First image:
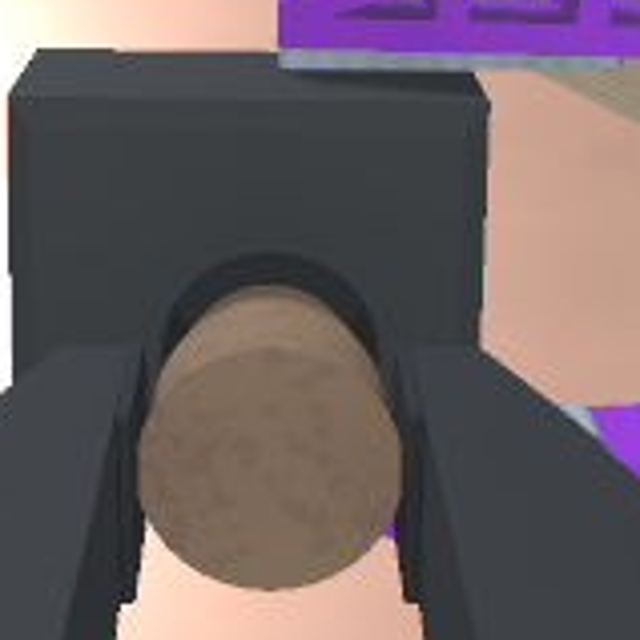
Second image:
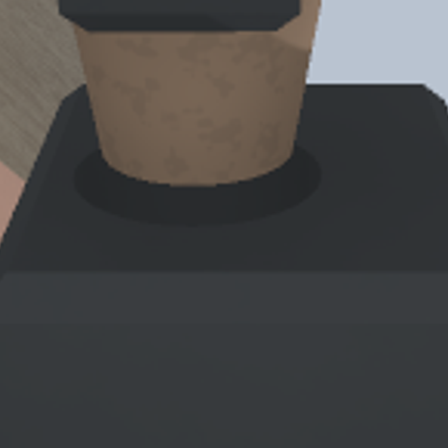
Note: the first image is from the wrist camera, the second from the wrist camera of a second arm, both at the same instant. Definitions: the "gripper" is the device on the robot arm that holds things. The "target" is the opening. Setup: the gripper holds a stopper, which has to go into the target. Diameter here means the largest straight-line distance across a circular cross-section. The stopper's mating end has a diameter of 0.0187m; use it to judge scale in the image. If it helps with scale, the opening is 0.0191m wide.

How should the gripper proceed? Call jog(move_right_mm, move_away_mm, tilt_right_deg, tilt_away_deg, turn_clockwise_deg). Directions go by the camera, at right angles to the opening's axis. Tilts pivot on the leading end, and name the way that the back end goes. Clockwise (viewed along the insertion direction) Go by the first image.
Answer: jog(0.0, 0.0, 0, 0, 0)
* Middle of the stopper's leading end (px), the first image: [269, 365]
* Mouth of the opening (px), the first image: [269, 356]
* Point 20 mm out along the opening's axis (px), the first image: [269, 445]
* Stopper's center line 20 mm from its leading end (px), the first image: [269, 455]
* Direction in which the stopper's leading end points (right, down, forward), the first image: [0.00, -0.15, 0.99]
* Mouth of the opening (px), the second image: [197, 172]
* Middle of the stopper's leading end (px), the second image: [197, 146]
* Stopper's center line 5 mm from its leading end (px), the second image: [196, 84]
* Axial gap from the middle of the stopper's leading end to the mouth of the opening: 2.1 mm
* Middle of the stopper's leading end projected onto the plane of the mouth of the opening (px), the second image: [197, 172]
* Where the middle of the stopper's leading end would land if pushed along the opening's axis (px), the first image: [269, 356]
